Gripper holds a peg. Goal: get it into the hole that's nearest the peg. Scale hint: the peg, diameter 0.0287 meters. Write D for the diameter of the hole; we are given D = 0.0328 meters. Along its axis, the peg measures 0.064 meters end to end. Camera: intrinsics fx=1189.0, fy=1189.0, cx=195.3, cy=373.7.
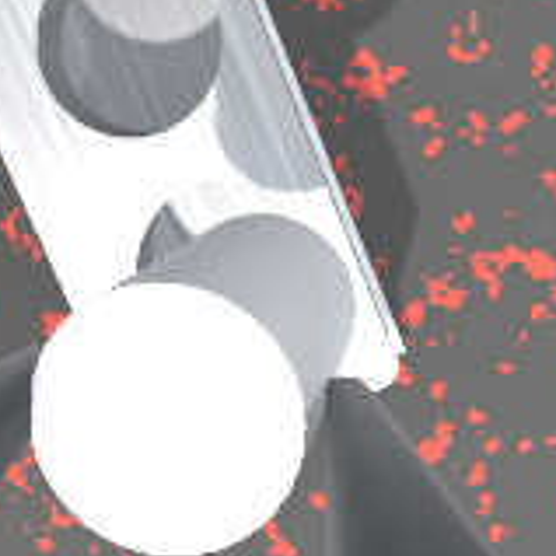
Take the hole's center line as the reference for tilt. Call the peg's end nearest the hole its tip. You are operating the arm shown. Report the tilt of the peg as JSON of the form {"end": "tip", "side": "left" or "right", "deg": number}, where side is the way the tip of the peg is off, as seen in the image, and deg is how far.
{"end": "tip", "side": "right", "deg": 7}
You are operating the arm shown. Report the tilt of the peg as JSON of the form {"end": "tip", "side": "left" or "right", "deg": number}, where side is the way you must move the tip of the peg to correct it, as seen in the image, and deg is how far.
{"end": "tip", "side": "left", "deg": 7}
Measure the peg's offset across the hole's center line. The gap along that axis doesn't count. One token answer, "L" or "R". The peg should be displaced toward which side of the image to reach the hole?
L
